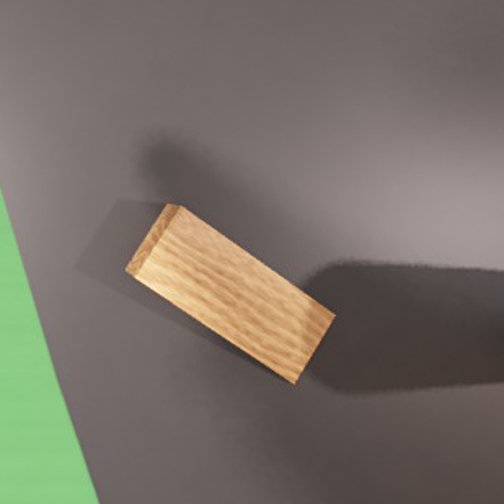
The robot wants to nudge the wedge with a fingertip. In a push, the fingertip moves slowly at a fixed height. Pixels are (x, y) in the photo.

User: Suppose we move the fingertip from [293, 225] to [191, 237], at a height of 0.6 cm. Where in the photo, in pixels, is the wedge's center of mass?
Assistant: [212, 280]

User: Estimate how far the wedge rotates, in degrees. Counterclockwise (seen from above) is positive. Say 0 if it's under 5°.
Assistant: 20
